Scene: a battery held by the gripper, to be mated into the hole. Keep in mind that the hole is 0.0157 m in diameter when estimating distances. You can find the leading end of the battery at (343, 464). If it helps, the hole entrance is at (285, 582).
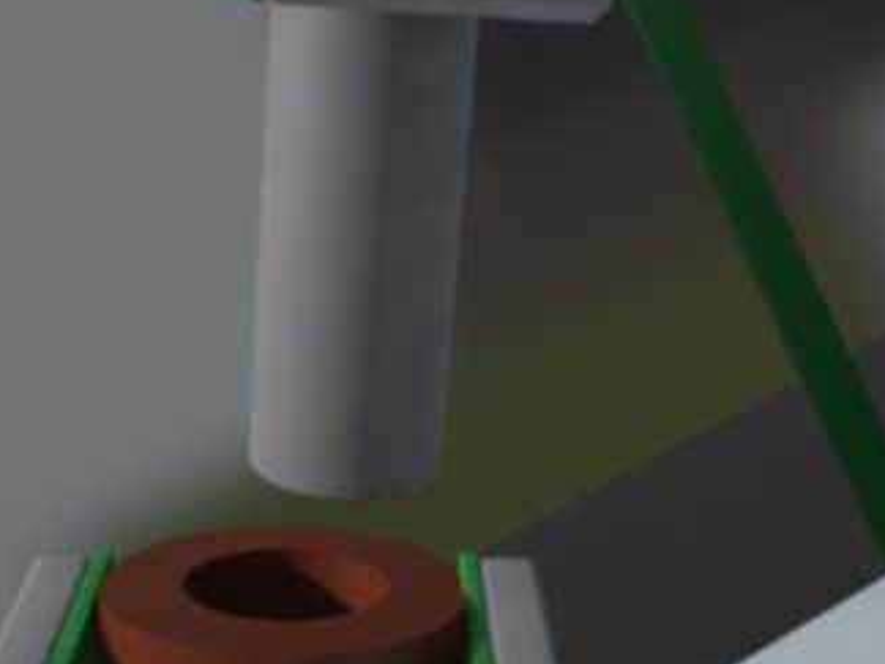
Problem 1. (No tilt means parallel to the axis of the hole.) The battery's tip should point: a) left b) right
b
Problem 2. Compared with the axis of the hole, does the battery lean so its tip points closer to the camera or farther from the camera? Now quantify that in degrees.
Farther, 8°
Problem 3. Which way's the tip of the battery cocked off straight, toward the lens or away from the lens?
Away
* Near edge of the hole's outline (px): (282, 621)
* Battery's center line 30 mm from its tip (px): (371, 66)
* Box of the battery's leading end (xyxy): [249, 429, 437, 504]
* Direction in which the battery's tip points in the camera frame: [-0.07, 0.96, 0.25]
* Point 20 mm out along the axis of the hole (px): (291, 322)
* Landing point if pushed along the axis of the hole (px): (340, 580)
